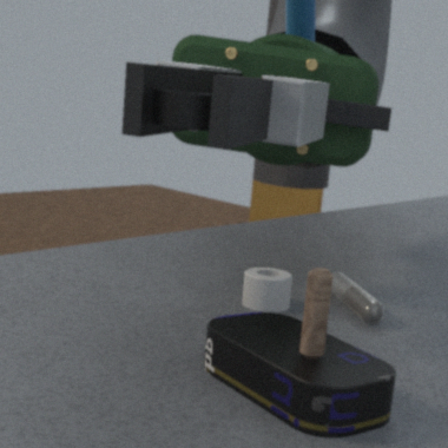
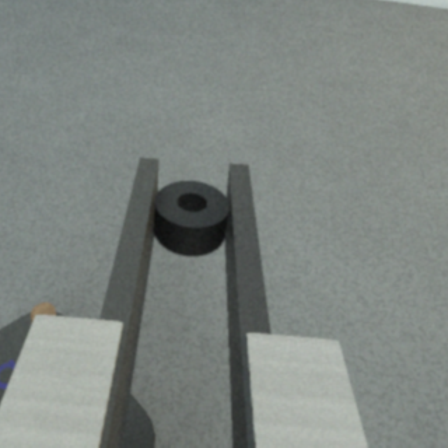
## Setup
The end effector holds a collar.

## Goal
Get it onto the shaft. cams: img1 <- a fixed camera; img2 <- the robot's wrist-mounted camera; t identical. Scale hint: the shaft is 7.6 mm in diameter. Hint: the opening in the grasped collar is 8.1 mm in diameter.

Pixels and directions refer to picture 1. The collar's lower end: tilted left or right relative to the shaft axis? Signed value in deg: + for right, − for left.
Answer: 1
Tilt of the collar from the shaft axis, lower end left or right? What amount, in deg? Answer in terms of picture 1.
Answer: Right, 1 degree
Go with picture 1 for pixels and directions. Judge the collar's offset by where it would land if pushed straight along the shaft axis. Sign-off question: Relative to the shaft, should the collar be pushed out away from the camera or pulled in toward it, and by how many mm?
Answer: In toward the camera, 10.1 mm
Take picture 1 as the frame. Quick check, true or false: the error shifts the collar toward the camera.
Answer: False
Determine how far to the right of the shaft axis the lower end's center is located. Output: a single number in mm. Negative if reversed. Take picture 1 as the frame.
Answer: -43.0
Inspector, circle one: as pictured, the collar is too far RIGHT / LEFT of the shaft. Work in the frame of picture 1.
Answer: Left
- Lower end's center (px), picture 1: (186, 127)
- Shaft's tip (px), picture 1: (321, 269)
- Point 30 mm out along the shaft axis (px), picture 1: (332, 170)
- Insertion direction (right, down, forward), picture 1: [-0.13, 0.96, 0.24]
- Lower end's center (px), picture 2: (189, 231)
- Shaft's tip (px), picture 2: (42, 308)
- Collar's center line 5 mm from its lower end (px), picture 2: (190, 217)
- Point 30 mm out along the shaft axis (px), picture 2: (33, 235)
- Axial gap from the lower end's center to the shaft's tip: 36.6 mm
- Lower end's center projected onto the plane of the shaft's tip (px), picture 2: (182, 323)
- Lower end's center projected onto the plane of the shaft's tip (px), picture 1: (178, 248)
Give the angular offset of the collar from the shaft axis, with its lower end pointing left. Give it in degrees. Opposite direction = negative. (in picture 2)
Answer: 1
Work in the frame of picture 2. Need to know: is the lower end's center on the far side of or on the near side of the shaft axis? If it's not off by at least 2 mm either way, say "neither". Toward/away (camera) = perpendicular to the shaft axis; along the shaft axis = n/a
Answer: Near side
